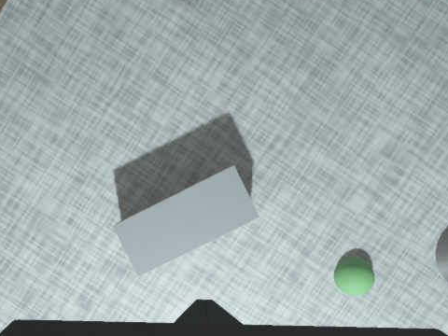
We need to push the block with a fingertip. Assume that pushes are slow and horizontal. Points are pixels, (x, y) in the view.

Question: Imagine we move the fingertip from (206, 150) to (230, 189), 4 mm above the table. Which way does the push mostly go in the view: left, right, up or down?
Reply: down

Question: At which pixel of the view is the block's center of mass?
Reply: (185, 218)

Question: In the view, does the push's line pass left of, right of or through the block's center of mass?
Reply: Right of it

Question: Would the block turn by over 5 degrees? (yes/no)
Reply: yes
